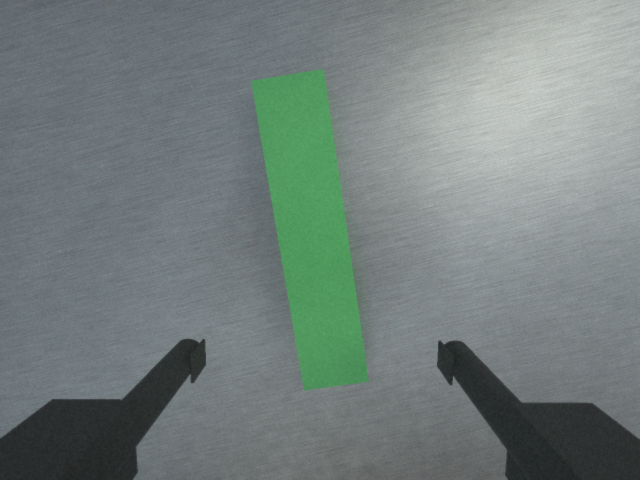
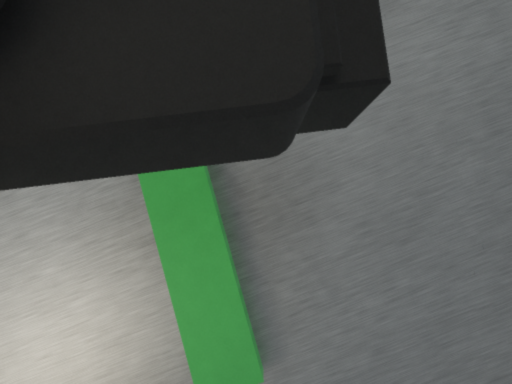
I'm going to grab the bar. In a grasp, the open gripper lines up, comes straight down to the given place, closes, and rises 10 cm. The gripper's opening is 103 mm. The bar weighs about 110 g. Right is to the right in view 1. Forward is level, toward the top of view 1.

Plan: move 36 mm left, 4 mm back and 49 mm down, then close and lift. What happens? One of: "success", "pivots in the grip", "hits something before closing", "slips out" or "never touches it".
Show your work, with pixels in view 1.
Open fingertips: [172, 320] and [347, 321]
Their height above the table: 9 mm
Way in: a finger hits the bar at [361, 332].
Answer: hits something before closing
